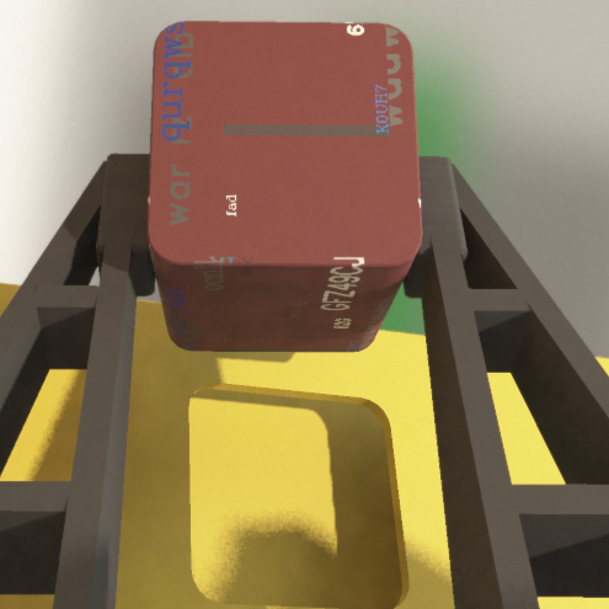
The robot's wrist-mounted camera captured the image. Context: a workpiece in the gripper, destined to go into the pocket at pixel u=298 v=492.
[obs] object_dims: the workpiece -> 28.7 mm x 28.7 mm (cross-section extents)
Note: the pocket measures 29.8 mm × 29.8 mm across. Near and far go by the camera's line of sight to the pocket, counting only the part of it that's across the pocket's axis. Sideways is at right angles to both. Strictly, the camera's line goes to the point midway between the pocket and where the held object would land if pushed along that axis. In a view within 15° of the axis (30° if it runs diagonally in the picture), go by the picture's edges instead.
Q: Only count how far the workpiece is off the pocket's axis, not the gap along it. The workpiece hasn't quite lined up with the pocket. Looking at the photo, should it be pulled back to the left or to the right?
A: It should be pulled back to the right.
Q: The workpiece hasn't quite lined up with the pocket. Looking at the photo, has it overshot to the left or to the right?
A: It has overshot to the left.
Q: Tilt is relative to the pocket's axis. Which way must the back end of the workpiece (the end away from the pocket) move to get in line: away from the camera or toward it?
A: Away from the camera
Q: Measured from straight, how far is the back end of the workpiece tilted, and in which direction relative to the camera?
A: 21°, toward the camera
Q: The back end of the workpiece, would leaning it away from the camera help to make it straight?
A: Yes
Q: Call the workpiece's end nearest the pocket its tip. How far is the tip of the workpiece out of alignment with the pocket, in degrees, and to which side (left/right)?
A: 6 degrees, right
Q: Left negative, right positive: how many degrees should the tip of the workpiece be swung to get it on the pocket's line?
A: -6°
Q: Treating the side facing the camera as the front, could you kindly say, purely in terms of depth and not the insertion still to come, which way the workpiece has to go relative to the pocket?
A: Toward the front
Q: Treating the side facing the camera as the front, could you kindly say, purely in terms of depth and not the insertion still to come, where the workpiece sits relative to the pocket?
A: Behind it
